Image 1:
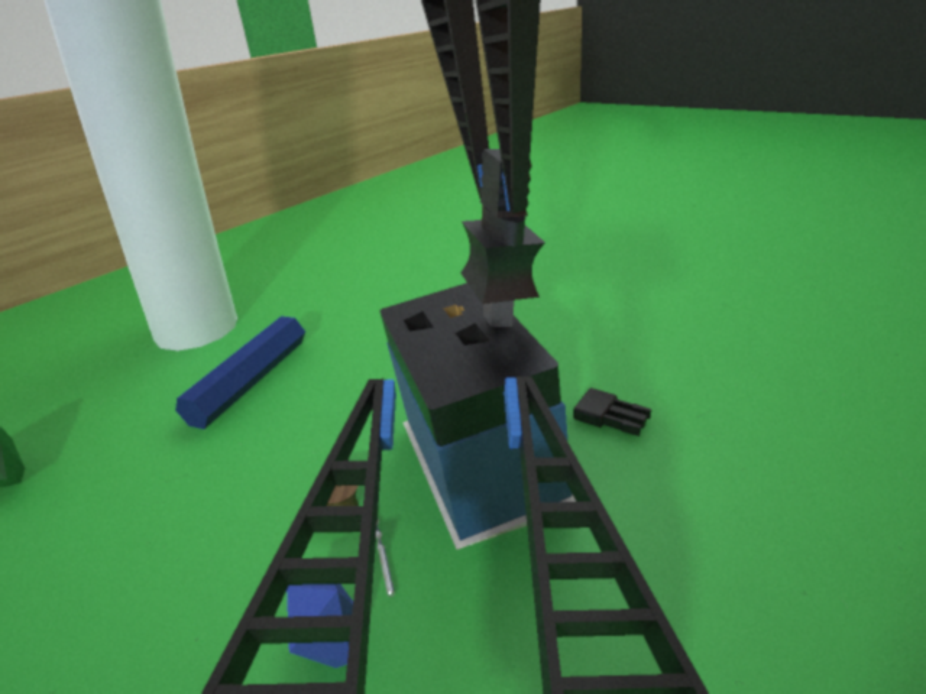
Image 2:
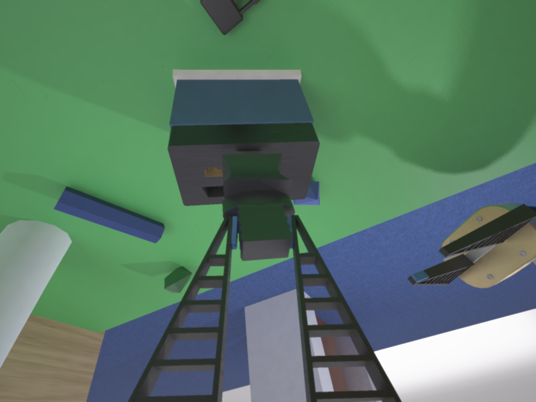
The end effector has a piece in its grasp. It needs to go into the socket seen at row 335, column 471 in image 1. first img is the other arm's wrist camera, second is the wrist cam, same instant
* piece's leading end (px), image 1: (496, 320)
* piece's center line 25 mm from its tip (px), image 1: (499, 273)
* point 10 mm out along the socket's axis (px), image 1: (467, 317)
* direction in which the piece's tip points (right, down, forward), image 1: [-0.02, 0.86, 0.52]
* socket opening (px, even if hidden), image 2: (253, 171)
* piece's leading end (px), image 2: (248, 157)
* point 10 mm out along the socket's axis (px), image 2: (254, 181)
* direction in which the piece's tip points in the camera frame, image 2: [-0.15, -0.64, 0.75]
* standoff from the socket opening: 1.9 mm
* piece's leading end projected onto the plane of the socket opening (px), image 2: (248, 155)
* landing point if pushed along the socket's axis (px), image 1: (496, 323)
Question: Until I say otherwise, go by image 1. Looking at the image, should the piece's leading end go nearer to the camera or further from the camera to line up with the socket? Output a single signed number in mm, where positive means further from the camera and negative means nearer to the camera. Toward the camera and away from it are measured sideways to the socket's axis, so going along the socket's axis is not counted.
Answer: -7.5
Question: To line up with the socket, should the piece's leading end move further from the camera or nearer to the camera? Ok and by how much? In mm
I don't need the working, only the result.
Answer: 7.5 mm nearer
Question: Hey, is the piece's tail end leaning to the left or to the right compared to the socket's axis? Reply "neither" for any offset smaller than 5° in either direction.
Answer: right
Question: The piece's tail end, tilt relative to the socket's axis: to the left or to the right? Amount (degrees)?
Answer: 10° right
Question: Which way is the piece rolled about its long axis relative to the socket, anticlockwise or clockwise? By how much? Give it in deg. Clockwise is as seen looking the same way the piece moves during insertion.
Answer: 2° clockwise
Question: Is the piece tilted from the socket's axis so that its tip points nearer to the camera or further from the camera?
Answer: nearer
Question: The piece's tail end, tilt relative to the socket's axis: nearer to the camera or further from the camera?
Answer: further
